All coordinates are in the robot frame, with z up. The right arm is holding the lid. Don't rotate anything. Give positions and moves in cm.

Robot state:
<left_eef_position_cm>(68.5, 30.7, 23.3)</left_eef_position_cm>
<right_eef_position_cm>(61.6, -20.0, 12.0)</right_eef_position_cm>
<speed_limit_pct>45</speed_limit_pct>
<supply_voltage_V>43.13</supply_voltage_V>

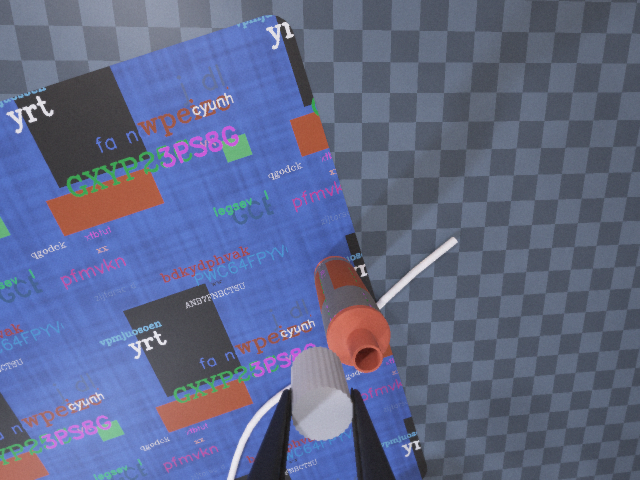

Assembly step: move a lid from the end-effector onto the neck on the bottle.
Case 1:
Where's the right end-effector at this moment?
(61.6, -20.0, 12.0)
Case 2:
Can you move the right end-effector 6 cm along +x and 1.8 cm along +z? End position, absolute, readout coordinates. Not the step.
(67.6, -20.0, 13.8)
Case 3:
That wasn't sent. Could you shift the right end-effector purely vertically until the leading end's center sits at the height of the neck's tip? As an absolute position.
(61.6, -20.0, 11.6)
